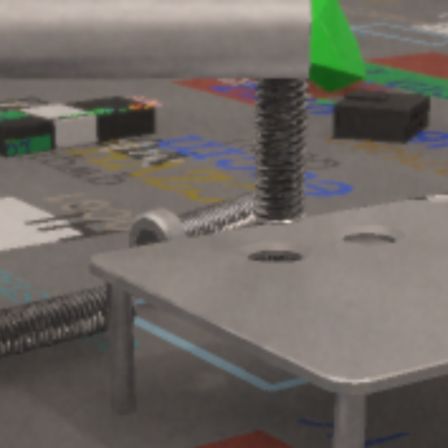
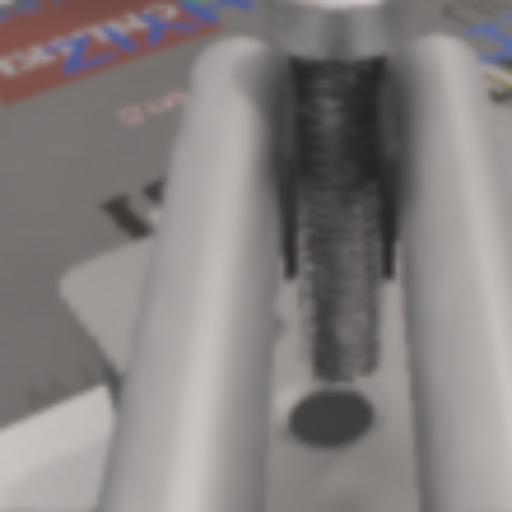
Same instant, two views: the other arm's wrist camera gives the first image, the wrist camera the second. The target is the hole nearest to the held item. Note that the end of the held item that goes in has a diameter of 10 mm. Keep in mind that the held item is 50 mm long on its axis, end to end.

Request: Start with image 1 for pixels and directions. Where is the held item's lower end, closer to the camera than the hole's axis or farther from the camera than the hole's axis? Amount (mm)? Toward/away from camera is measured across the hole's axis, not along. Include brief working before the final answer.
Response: Image 1: leading end at (279, 216), hole at (275, 251)
Image 2: leading end at (341, 362), hole at (330, 409)
Let g be the gap along the axis, d the offset away from image 1's camera, and s the offset to the right in image 1
s ≈ 0.5 mm
In image 1 it looks 6.3 mm out along the axis: 0.97 g + 0.26 d = 6.3
In image 2 it looks 2.2 mm across the axis (right is positive): -0.99 d + 0.16 s = 2.2
Solving: g = 7.1 mm, d = -2.1 mm
=> closer, 2.1 mm

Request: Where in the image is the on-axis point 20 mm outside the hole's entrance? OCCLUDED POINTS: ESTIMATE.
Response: (277, 141)

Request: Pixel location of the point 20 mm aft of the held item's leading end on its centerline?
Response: (281, 105)

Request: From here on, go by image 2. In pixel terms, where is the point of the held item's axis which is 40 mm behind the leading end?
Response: (338, 57)

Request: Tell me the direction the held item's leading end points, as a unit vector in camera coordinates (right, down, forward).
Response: [0.01, 0.87, 0.50]

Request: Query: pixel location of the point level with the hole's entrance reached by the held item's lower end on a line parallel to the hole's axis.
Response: (347, 406)

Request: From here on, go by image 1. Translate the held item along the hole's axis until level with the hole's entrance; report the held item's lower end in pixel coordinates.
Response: (278, 254)
